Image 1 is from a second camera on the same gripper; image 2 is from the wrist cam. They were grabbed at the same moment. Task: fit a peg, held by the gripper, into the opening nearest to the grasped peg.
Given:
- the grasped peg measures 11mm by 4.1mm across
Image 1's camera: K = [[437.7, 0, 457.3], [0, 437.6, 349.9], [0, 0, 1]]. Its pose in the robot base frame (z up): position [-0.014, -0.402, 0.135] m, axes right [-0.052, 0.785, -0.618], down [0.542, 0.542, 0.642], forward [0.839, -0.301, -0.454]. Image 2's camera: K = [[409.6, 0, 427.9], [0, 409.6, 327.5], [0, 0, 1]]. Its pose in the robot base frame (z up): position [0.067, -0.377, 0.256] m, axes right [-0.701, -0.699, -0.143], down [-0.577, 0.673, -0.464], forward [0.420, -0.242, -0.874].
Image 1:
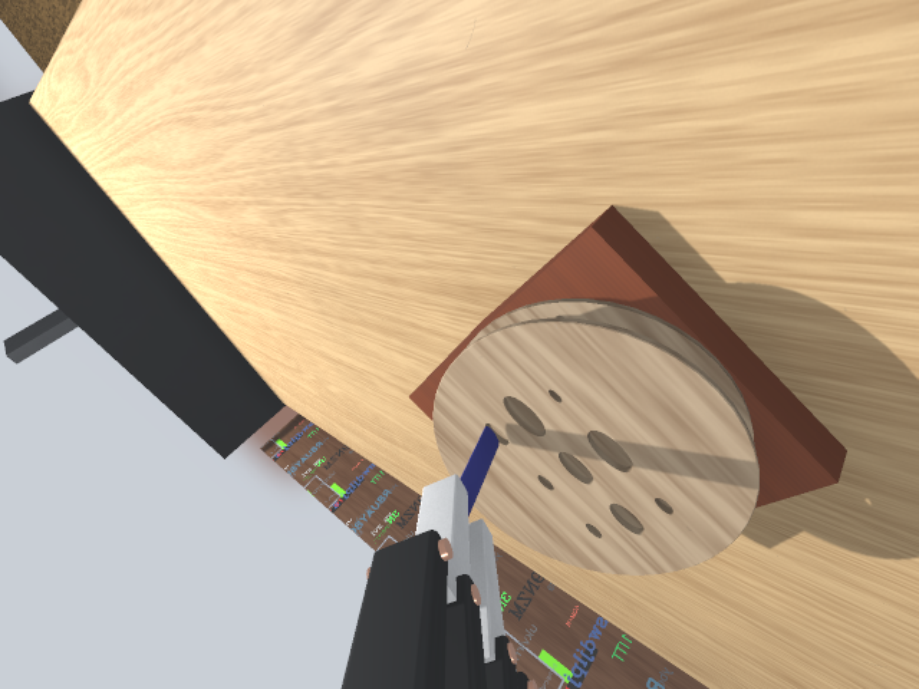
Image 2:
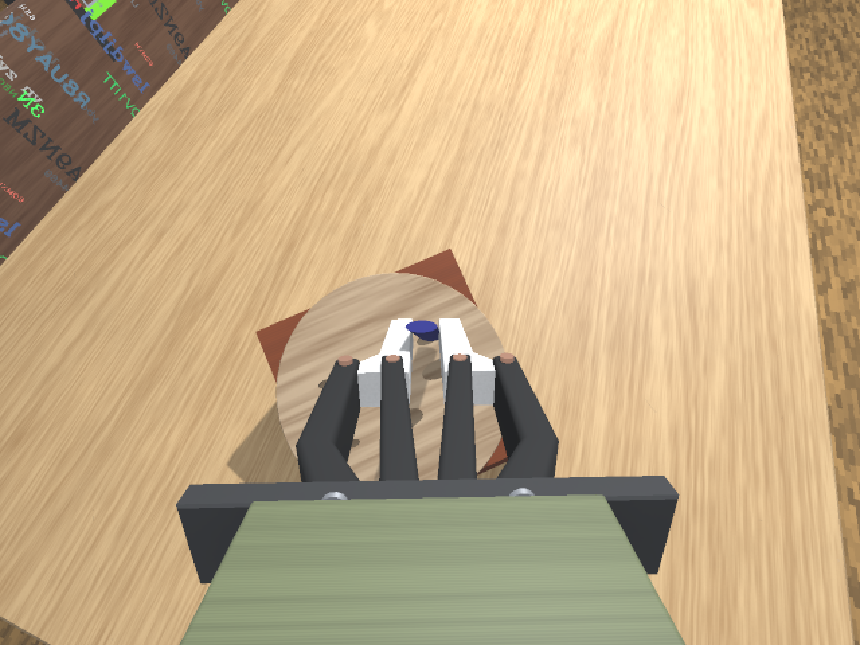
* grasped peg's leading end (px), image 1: [492, 436]
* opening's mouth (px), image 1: [497, 434]
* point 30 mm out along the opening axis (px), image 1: [467, 486]
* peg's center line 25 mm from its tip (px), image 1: [470, 483]
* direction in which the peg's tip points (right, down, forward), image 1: [0.37, -0.53, 0.77]
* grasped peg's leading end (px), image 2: [431, 337]
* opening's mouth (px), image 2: [428, 338]
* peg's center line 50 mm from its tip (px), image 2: [425, 330]
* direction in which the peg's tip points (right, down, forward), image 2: [0.05, 0.07, 1.00]
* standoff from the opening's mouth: 3.3 mm
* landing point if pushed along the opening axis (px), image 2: [430, 337]
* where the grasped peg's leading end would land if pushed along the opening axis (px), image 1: [494, 431]

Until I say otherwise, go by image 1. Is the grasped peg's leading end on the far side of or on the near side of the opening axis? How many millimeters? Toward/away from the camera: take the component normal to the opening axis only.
near side, 0.7 mm

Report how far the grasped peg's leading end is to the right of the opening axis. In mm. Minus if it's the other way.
-1.3

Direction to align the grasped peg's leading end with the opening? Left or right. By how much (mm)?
right, 1.3 mm

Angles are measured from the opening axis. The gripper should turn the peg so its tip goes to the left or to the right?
So the tip goes to the right.

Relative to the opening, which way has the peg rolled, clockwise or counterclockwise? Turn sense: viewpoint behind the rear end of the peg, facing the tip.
clockwise
